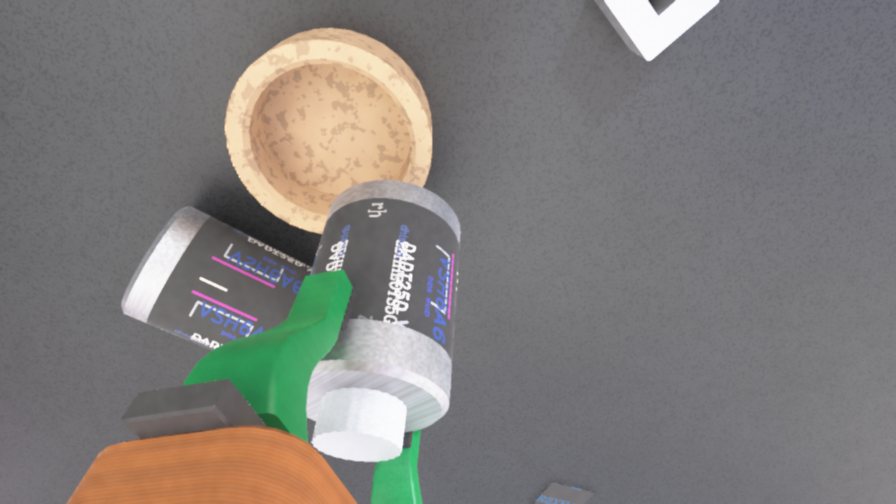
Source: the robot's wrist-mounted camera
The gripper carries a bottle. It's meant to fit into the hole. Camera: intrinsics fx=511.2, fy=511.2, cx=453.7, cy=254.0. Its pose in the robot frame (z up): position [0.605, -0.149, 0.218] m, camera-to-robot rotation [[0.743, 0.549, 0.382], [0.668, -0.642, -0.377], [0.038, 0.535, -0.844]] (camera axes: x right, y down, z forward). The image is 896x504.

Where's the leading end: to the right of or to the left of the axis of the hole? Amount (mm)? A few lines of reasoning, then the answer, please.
Leading end at (395, 224), hole at (330, 148)
Gap along the axis ≈ 10.3 mm
Pushed straight in, it lands at (396, 211)
Its miss has a component of 80.4 px to the right
Scale that way ≈ 2.68 px/mm
Offset = 80.4 / 2.68 = 30.0 mm
Final answer: right, 30.0 mm
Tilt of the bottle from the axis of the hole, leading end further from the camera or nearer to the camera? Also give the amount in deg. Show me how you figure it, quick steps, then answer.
Leading end at (395, 224)
50 mm back along its center line: (375, 341)
If it were straight, that would be at (385, 306)
The difference has a component of 42.5 px further from the camera
At about 2.54 px/mm, that's 42.5 / 2.54 = 16.7 mm
Its tail end leans asin(16.7 / 50) = 20° that way, so its leading end points nearer to the camera
Final answer: nearer, 20°
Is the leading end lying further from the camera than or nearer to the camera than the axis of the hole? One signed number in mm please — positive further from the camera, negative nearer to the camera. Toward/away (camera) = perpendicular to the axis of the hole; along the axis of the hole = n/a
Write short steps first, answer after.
Leading end at (395, 224), hole at (330, 148)
Gap along the axis ≈ 10.3 mm
Pushed straight in, it lands at (396, 211)
Its miss has a component of 42.8 px further from the camera
Scale that way ≈ 2.39 px/mm
Offset = 42.8 / 2.39 = 17.9 mm
Final answer: 17.9
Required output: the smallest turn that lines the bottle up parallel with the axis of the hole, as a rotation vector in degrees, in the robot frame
[-18, -9, 0]
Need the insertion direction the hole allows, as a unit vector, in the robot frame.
[0.00, 0.00, -1.00]
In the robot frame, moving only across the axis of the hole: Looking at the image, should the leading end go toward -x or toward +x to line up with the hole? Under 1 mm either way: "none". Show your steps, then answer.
Move to the right ≈ -30.0 mm, along [0.92, 0.40, 0.00]
Move further from the camera ≈ -17.9 mm, along [0.40, -0.92, 0.00]
x: -30.0 × 0.92 + -17.9 × 0.4 = -34.8 mm
Final answer: -x
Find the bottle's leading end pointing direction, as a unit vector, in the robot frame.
[-0.15, 0.30, -0.94]
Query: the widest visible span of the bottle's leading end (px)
121 px
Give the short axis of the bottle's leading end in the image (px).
79 px
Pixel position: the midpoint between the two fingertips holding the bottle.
(371, 354)
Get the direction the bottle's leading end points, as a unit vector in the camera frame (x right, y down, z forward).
[0.06, -0.78, 0.63]
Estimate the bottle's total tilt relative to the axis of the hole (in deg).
20°
